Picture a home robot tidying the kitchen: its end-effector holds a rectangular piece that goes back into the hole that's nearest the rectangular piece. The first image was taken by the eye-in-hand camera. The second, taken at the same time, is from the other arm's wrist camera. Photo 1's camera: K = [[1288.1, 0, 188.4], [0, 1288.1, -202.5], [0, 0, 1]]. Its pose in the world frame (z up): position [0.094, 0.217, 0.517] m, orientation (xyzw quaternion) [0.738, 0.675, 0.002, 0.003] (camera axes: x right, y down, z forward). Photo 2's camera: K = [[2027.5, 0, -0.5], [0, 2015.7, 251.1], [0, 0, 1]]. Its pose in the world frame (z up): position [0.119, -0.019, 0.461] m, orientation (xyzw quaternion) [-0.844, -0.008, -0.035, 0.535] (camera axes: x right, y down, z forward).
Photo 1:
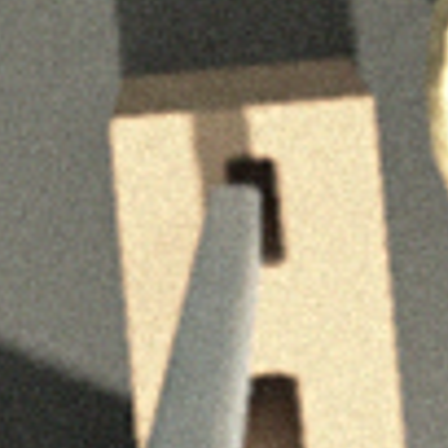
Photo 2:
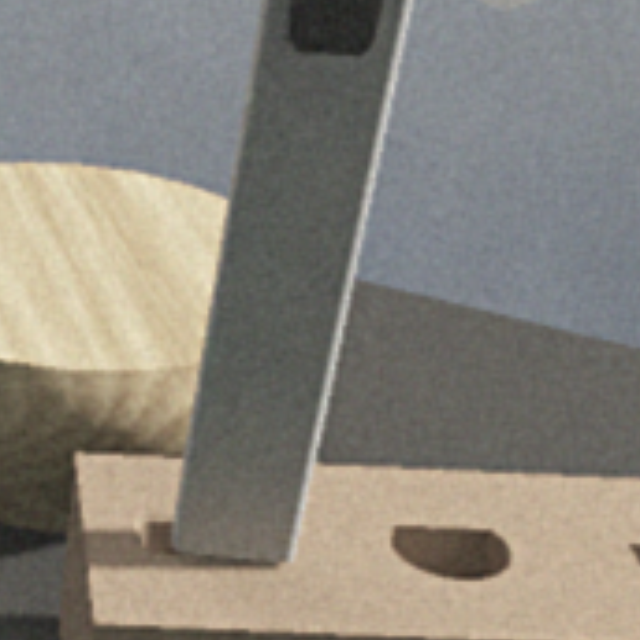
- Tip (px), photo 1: (235, 237)
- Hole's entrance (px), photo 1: (254, 210)
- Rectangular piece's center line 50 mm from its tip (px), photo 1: (207, 387)
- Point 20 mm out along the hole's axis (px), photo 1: (261, 254)
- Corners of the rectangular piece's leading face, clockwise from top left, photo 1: (209, 186), (258, 186), (260, 288), (211, 287)
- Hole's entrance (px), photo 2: (203, 535)
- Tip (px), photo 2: (232, 539)
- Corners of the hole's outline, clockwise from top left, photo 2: (138, 515), (259, 521), (268, 554), (144, 549)
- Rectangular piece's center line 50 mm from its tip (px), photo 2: (291, 232)
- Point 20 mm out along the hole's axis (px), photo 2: (219, 412)
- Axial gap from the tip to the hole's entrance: 1.9 mm
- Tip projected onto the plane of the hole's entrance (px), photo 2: (231, 550)
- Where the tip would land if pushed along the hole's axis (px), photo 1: (234, 233)
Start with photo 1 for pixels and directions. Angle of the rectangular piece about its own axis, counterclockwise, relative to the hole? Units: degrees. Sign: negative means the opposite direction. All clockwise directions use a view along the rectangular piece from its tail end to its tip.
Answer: -4
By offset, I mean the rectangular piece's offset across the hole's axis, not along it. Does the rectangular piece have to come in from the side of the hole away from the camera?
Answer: Yes
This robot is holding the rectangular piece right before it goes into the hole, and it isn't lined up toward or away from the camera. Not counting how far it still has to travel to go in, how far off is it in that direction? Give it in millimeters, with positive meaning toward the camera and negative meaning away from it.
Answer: -3.4 mm
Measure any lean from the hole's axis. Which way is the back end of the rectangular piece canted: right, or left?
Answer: It's canted left.
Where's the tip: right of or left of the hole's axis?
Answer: Left
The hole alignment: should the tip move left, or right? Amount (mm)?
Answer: Right, 3.8 mm
